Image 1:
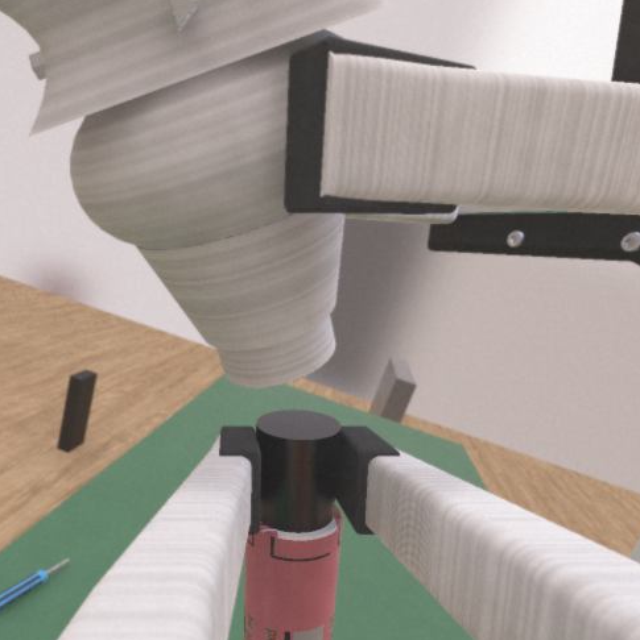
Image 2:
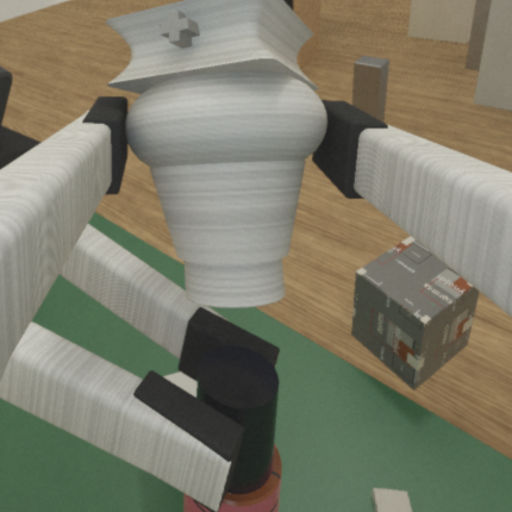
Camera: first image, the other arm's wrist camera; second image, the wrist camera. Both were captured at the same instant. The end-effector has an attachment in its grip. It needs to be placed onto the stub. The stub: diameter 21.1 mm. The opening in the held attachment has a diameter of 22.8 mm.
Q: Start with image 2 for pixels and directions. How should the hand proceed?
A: Swing the attachment's rear end 7 degrees to the right and 20 degrees nearer to the camera, pivoting on its leading end. Move the attachment 1.9 mm to the right and 6.9 mm nearer to the camera. Then push it straight on.
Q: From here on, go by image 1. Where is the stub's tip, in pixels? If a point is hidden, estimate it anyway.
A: [298, 423]
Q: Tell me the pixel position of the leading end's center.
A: [278, 355]
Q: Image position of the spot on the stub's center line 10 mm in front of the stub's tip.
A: [300, 385]
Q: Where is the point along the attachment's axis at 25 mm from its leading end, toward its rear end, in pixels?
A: [250, 251]
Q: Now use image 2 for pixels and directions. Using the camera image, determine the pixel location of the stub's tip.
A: [237, 374]
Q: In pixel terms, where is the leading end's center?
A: [234, 294]
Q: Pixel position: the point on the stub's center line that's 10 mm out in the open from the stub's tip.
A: [239, 340]
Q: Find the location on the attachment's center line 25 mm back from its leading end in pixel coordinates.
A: [228, 199]
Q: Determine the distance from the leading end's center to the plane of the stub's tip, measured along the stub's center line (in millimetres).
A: 18.3
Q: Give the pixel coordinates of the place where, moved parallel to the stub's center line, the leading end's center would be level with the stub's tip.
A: [231, 354]
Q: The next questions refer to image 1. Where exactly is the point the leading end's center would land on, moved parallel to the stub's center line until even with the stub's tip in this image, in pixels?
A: [275, 429]
